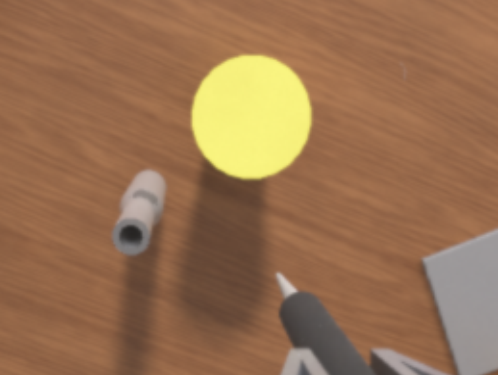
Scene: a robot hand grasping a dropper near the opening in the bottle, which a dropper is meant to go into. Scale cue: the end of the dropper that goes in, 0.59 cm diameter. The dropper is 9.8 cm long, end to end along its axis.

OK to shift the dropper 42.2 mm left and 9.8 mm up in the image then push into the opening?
Yes. It's already straight, so go ahead.
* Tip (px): (277, 275)
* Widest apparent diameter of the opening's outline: 24 px
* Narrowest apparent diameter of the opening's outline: 23 px
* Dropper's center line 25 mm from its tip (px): (291, 297)
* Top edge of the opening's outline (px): (130, 224)
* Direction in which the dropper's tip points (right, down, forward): [-0.06, -0.26, 0.96]

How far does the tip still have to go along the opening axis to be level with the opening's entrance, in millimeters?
Unclear from nearly end-on: about 5 to 27 mm. A side view would settle it.
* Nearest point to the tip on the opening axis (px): (128, 242)
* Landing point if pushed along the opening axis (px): (273, 267)
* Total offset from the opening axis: 43.3 mm
